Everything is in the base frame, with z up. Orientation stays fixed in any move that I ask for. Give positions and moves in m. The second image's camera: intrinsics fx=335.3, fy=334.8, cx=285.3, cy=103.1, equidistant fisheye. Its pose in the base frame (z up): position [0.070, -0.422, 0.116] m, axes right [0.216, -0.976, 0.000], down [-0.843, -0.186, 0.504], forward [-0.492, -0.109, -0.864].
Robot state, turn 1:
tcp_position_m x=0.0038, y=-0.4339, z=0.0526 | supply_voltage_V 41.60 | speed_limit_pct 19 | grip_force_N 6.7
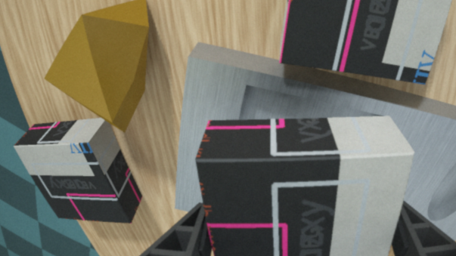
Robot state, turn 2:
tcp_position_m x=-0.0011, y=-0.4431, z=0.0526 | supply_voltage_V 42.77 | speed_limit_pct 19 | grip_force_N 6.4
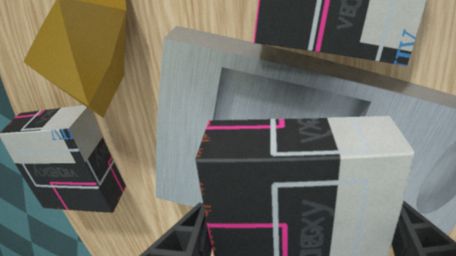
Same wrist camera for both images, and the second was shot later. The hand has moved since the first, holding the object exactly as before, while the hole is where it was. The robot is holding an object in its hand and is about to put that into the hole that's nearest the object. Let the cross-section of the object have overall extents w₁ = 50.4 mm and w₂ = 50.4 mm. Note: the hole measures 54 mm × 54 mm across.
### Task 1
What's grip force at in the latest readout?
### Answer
6.4 N
